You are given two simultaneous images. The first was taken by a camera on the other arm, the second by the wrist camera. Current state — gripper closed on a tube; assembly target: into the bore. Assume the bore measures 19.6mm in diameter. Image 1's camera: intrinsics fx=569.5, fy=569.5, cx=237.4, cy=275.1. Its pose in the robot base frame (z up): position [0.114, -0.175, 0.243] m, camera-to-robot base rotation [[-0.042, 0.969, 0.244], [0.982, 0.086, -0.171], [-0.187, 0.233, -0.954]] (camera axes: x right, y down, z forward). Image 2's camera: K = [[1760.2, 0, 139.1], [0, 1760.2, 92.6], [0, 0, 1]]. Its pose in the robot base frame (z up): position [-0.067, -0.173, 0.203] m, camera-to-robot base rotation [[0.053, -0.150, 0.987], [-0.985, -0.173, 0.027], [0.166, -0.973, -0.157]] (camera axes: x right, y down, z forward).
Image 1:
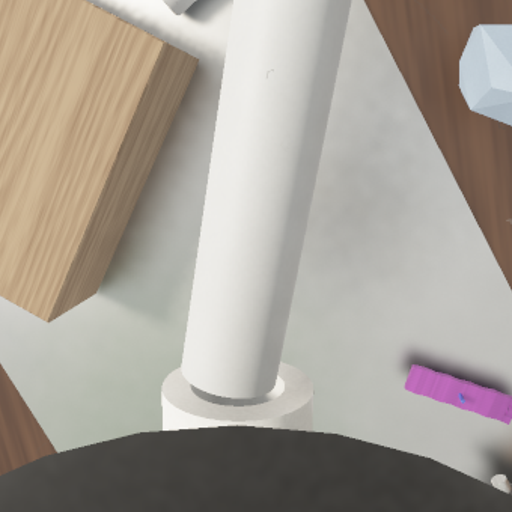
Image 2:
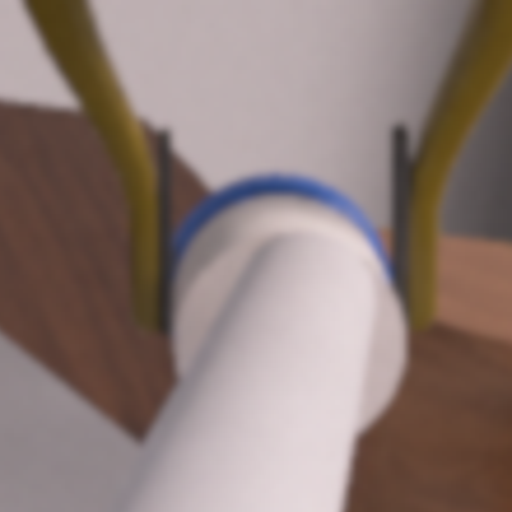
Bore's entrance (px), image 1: (237, 384)
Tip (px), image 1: (228, 373)
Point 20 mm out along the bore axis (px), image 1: (238, 291)
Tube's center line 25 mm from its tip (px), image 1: (250, 248)
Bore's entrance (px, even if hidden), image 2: (290, 344)
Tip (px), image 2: (306, 298)
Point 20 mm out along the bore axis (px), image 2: (301, 391)
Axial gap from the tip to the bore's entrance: 5.9 mm
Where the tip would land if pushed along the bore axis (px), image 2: (302, 287)
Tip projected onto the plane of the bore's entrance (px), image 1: (228, 402)
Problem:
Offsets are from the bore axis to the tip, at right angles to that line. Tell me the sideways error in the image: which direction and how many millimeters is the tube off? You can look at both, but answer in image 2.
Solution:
Right, 3.6 mm
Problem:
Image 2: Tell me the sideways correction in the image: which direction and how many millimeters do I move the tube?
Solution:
Left, 3.6 mm
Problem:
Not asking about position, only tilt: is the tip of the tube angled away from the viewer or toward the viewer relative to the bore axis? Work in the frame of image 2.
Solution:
Away
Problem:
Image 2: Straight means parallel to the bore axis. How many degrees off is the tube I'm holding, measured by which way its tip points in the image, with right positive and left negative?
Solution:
8°
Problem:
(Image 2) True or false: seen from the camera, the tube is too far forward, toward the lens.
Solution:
True
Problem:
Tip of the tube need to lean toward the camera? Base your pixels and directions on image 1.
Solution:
Yes
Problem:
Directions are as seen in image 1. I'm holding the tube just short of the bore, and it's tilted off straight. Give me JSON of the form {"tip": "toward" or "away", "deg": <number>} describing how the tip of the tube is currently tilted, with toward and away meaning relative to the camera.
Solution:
{"tip": "away", "deg": 3}
